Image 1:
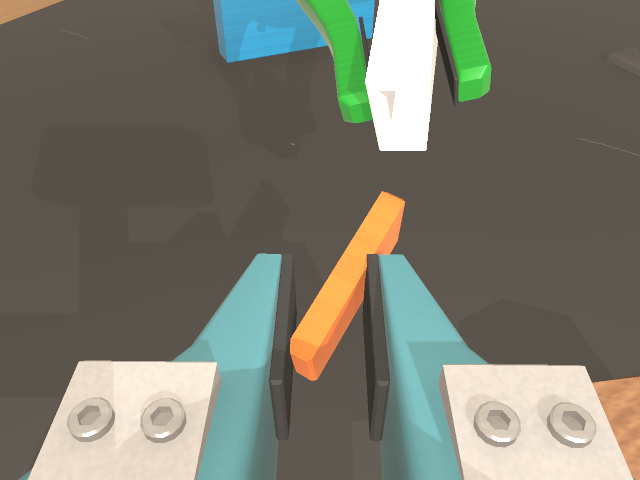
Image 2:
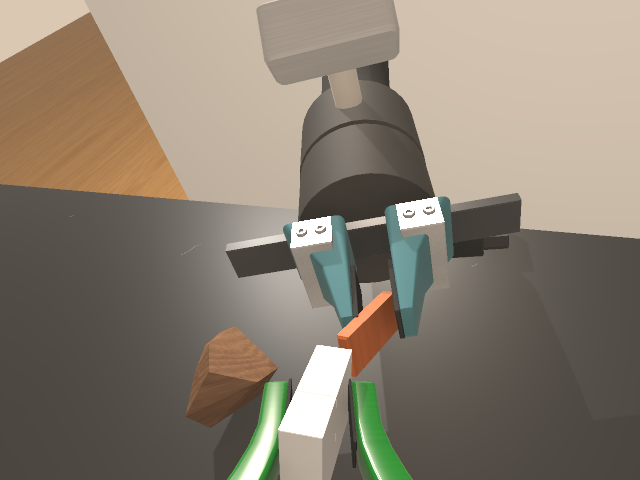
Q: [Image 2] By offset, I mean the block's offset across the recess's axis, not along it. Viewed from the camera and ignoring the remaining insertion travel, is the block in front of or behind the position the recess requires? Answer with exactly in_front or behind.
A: behind

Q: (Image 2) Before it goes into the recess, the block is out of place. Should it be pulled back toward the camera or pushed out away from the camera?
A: Pulled back

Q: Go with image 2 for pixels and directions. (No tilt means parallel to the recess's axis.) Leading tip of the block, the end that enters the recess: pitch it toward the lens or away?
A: Toward the lens

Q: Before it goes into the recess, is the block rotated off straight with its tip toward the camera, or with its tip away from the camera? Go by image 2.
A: It's rotated with its tip away from the camera.

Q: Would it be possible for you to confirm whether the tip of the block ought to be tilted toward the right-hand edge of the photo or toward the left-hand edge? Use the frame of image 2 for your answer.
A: It ought to be tilted toward the right-hand edge.
